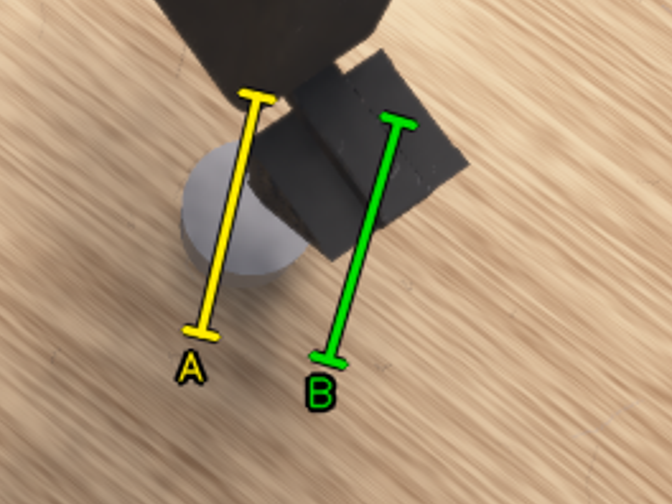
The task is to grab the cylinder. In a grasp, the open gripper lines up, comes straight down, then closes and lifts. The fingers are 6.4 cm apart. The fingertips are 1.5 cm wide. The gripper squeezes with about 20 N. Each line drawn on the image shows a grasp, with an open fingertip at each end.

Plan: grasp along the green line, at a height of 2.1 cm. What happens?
The fingers miss it, and close on air.
